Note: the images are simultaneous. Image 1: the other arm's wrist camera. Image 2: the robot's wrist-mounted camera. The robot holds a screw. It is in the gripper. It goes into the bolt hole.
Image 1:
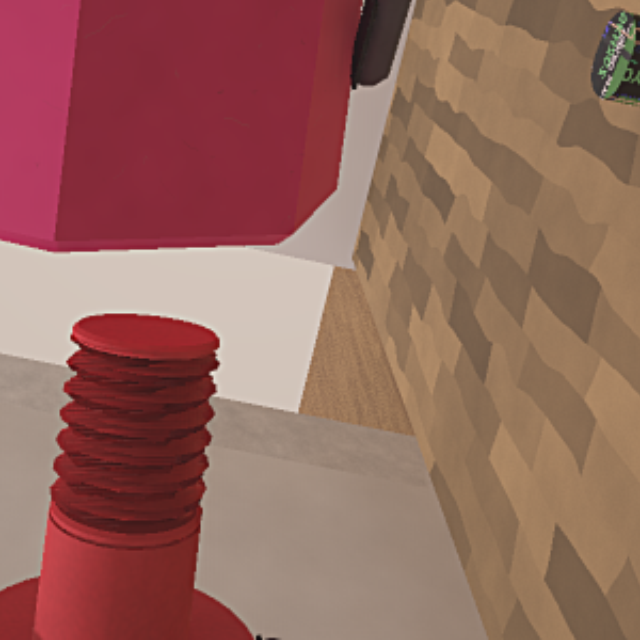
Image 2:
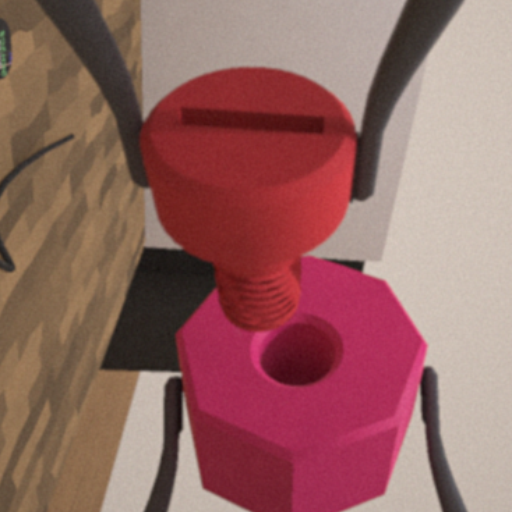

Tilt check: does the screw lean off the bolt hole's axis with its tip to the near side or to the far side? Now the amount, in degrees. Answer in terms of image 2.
far side, 10.7°
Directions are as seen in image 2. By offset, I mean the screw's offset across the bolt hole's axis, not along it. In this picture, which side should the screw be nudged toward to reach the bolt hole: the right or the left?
It should be nudged toward the right.
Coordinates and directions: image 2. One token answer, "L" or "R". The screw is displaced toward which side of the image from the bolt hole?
L
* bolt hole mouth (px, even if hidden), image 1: (89, 183)
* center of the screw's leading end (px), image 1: (147, 328)
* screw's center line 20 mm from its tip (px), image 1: (128, 488)
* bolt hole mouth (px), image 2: (297, 347)
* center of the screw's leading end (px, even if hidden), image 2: (260, 298)
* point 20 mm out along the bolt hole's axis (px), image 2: (299, 294)
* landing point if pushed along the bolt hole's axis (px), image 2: (261, 347)
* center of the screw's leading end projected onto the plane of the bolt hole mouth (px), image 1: (164, 191)
